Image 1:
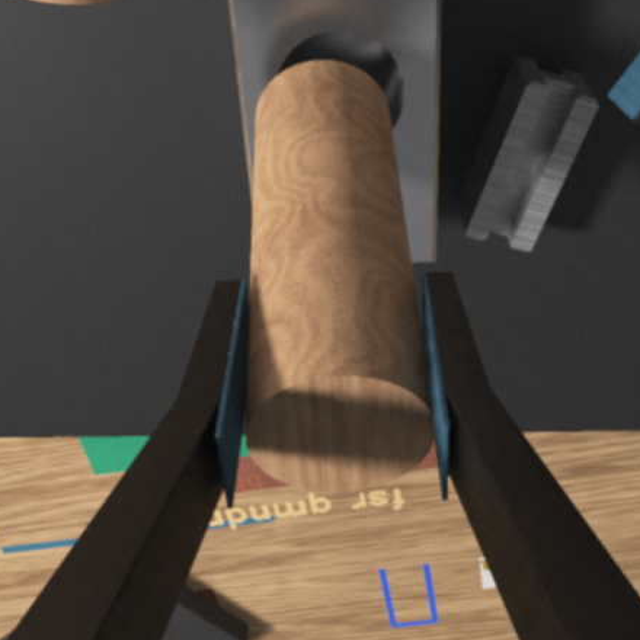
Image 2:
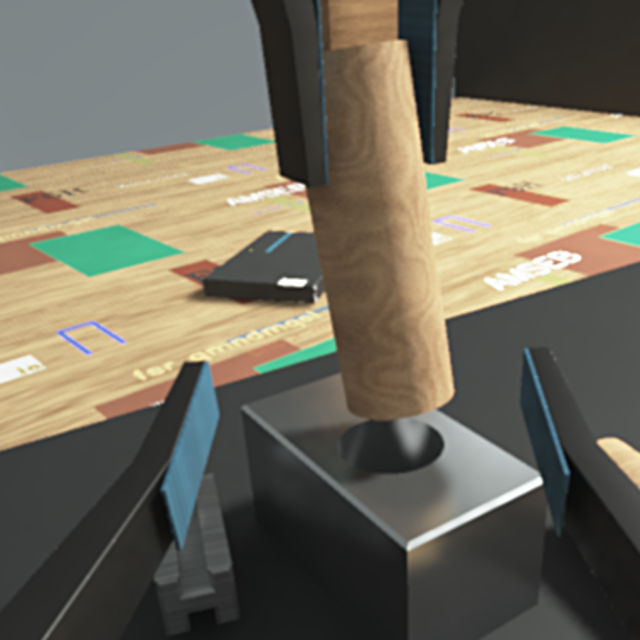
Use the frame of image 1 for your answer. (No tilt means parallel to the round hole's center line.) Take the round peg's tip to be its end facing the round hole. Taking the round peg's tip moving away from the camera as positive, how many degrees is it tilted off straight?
-10°
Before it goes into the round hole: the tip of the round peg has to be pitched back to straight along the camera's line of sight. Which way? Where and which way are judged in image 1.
Away from the lens
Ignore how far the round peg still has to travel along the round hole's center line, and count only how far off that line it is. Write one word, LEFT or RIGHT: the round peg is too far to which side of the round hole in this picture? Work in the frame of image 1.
LEFT
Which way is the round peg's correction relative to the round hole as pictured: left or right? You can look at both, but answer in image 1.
Right
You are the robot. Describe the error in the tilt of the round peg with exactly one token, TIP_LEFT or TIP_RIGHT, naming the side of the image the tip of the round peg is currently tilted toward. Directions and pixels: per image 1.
TIP_LEFT
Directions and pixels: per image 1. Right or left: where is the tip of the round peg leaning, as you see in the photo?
left
